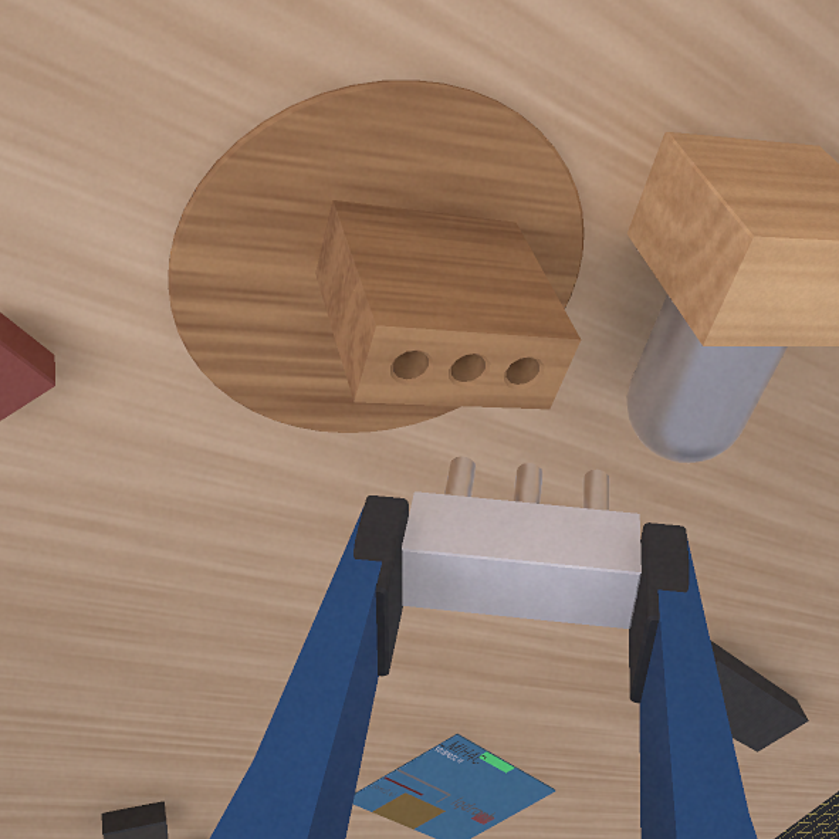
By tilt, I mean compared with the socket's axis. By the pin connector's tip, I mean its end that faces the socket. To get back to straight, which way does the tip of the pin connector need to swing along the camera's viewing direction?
Toward the camera
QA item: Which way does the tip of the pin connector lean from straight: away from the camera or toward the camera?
The tip leans 14° away from the camera.
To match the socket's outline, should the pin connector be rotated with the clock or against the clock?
with
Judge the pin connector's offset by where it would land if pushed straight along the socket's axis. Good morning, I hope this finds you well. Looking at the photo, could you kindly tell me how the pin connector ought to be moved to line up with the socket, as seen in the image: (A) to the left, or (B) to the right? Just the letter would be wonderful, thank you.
A
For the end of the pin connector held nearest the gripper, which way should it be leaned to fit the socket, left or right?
right
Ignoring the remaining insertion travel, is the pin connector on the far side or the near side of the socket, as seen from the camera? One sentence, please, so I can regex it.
It is on the far side.
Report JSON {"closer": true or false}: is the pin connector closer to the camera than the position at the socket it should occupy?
{"closer": false}
